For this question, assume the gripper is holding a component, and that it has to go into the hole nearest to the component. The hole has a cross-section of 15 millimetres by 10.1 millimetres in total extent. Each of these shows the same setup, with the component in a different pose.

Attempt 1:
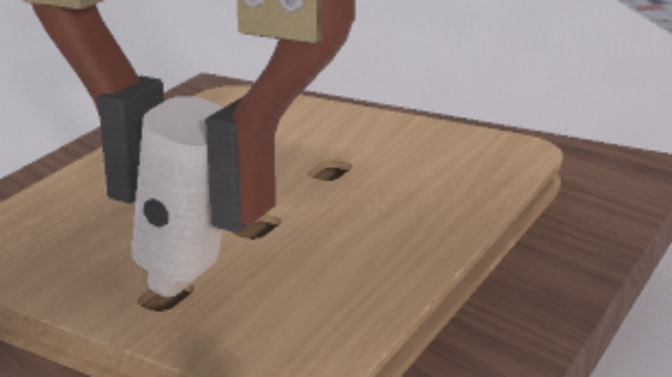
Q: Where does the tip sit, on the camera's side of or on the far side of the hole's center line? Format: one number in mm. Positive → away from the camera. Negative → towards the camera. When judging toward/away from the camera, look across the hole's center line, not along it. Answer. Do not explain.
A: 0
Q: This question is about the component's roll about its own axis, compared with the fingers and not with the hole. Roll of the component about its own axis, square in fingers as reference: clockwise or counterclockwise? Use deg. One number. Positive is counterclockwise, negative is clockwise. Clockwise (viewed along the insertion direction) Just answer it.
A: 0
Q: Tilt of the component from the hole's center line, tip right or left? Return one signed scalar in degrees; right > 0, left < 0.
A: -8
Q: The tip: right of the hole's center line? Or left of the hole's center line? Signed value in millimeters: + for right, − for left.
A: 2
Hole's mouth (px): (165, 294)
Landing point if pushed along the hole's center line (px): (173, 294)

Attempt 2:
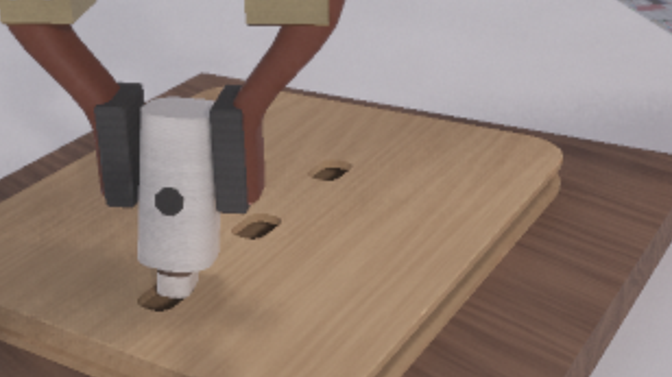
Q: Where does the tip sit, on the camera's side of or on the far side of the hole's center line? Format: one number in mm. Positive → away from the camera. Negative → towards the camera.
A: 1
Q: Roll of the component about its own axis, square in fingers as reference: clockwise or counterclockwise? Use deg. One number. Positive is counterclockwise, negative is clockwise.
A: 0
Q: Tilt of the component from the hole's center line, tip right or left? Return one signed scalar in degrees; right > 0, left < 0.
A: -6
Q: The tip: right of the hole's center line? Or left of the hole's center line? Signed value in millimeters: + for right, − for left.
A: 3
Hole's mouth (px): (165, 294)
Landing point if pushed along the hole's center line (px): (177, 291)

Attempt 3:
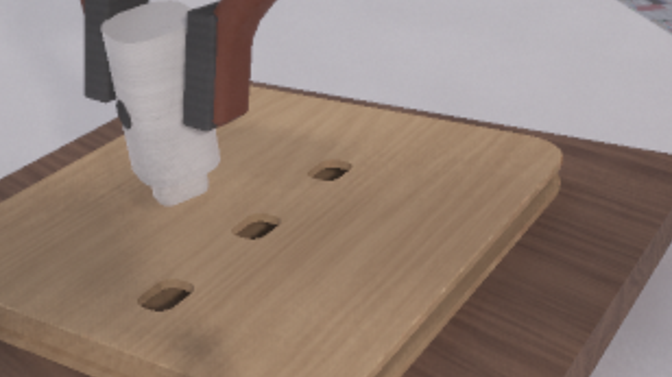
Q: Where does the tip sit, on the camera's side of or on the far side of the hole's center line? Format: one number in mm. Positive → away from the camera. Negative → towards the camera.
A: 8
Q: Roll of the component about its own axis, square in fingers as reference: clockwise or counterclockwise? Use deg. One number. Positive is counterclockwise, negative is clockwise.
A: -29
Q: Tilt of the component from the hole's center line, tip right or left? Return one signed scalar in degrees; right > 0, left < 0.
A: 6
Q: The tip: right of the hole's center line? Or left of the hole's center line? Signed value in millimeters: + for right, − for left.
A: 6
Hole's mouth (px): (165, 294)
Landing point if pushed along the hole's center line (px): (187, 277)

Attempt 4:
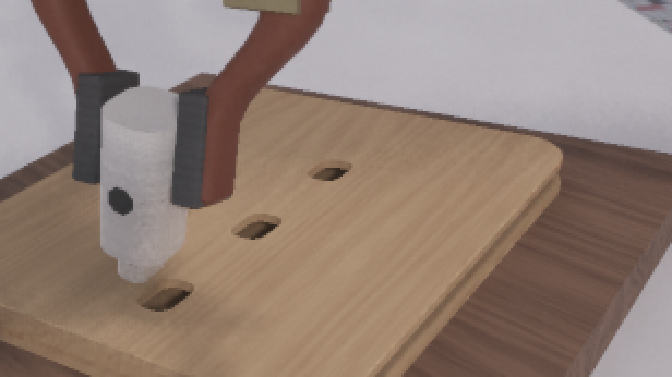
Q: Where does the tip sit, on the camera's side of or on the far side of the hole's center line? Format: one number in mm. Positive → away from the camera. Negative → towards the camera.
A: 7
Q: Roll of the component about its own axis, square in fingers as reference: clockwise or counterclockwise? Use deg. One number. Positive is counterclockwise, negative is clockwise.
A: 0
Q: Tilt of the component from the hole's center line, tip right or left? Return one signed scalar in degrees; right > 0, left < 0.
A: -6
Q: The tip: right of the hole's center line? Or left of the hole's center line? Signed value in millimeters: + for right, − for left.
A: -5
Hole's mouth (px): (165, 294)
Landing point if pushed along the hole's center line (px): (143, 282)

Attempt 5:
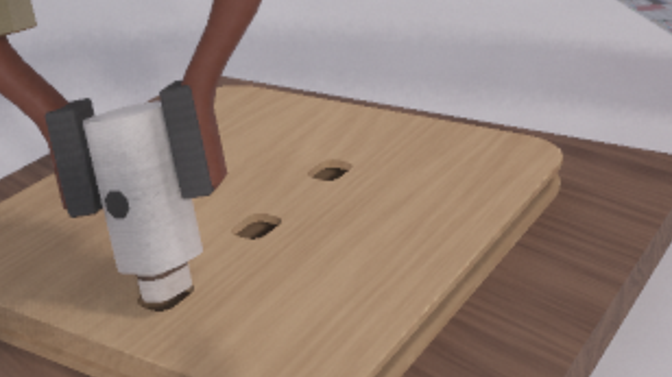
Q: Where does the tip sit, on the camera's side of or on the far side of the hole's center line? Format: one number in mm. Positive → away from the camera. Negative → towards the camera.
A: -2
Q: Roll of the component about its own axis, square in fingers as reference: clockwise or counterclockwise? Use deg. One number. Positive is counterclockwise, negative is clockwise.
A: -27
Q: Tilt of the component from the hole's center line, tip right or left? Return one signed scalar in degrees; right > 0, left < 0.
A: 8
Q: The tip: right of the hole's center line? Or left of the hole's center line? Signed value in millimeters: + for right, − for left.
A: 0
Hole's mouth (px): (165, 294)
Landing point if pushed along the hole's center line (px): (168, 297)

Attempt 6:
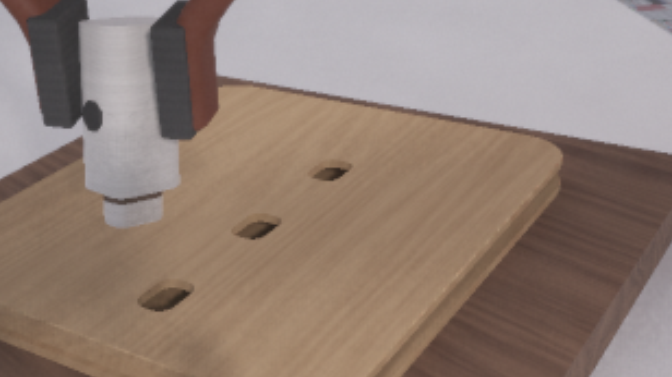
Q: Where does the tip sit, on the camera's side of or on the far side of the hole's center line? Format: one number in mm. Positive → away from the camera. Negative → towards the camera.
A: -7
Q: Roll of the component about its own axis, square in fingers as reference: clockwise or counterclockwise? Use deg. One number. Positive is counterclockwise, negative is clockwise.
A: -31
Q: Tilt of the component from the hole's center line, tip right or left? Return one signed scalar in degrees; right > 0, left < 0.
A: -3
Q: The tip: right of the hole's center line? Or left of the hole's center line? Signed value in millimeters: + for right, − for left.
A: -6
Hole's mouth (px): (165, 294)
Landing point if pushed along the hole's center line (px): (141, 311)

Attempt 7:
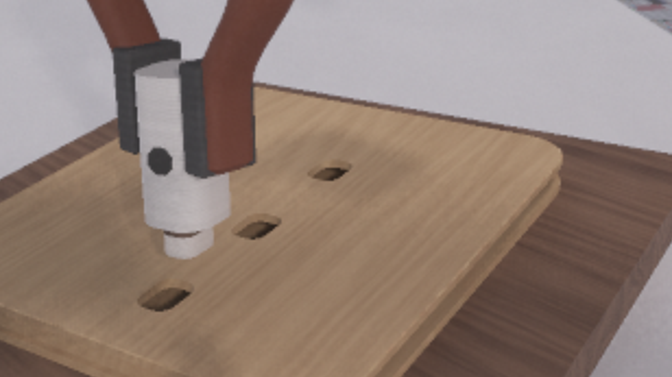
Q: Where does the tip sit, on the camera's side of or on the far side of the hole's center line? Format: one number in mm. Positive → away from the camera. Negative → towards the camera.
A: 6
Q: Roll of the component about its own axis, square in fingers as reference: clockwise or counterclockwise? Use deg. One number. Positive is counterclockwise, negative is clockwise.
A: 20
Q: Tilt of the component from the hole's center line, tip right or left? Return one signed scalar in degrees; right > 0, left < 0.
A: -1
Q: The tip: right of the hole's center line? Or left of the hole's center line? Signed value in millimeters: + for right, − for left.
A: 7
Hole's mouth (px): (165, 294)
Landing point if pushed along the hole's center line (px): (191, 279)

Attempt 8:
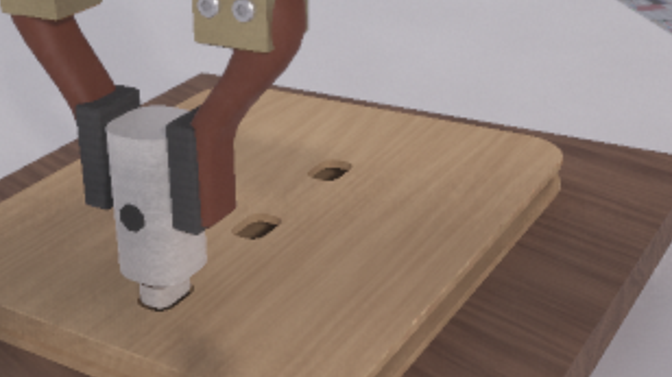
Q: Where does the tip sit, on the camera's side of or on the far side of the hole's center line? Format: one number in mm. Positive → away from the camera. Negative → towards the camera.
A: 0
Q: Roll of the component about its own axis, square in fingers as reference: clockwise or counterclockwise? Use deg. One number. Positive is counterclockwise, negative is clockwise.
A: 0
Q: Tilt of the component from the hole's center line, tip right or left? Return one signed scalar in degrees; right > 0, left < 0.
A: 0
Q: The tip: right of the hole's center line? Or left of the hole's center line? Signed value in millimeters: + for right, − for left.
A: 0
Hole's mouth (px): (165, 294)
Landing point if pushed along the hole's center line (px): (165, 294)
